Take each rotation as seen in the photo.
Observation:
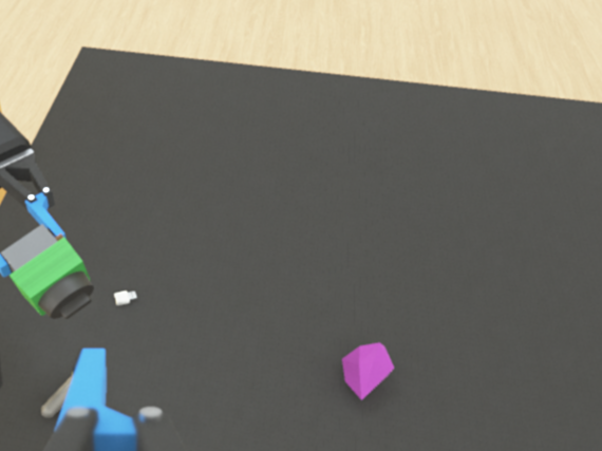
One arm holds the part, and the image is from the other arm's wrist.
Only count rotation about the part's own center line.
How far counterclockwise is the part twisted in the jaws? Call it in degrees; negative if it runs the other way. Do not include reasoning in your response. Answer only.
10
